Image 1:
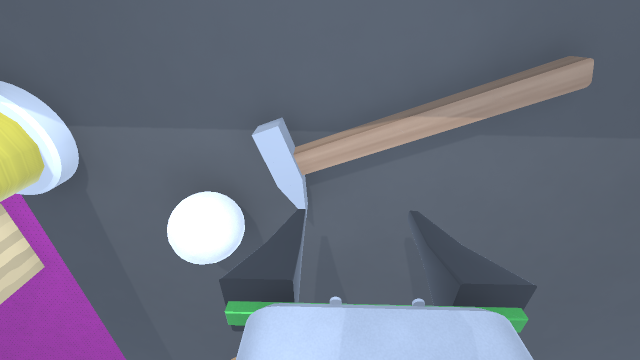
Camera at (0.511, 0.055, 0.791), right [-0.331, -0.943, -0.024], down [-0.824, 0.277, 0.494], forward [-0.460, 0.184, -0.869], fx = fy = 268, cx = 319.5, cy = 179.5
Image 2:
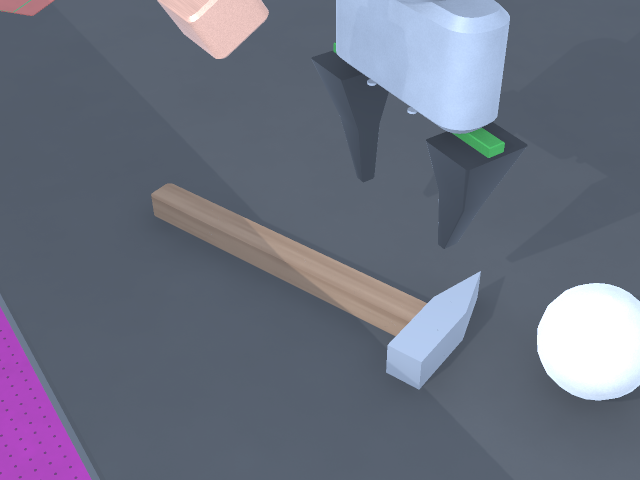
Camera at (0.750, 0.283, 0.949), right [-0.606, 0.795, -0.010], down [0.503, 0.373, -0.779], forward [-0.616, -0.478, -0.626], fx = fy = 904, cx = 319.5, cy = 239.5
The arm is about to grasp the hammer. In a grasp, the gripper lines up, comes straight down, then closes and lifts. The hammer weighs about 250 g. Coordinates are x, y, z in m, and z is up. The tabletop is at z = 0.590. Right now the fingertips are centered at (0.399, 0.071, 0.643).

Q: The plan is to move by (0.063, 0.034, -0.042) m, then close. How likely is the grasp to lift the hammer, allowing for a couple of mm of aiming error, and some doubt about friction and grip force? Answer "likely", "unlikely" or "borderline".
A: borderline
